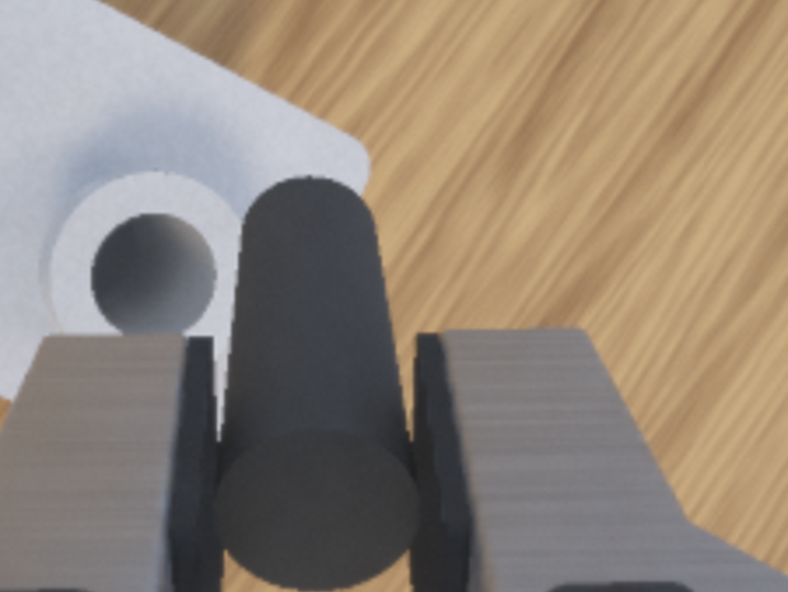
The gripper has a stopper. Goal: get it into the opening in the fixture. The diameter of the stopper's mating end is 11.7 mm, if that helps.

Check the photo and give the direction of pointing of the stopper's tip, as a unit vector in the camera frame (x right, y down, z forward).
[0.00, -0.52, 0.86]

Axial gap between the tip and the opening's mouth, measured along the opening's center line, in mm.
25 mm

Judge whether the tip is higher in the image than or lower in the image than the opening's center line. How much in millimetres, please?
Higher, 8 mm

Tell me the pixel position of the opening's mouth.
(154, 277)

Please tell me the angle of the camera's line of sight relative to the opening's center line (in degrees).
15°

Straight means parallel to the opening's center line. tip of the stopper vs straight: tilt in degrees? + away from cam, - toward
+9°

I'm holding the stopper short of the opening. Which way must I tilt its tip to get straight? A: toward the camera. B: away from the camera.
A

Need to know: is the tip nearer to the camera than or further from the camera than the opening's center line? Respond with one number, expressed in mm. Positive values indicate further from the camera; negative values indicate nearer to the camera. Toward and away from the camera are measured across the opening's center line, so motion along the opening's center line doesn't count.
4

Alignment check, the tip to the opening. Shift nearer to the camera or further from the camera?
Nearer

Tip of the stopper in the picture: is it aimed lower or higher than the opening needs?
higher

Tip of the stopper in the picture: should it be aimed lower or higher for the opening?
lower

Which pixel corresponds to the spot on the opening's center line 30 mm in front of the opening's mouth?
(247, 320)

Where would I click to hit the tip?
(308, 237)

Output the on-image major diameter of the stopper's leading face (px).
135 px

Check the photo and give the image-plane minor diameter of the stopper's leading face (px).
119 px

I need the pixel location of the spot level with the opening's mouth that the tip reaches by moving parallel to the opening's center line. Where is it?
(222, 216)

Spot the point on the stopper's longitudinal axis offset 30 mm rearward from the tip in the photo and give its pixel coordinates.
(315, 463)
